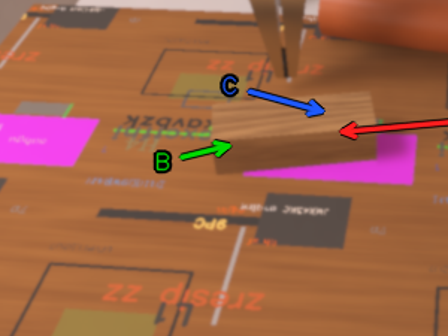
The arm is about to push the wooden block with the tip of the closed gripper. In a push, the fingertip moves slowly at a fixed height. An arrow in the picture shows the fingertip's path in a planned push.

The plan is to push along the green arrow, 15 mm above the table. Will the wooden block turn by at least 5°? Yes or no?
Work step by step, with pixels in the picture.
The push goes from (182, 157) to (228, 145).
In the picture, it goes mostly right.
The center of mass is at (294, 132).
The push's line passes through the center of mass.
Pushing right, through the center of mass, slides it with almost no turn.
Answer: No
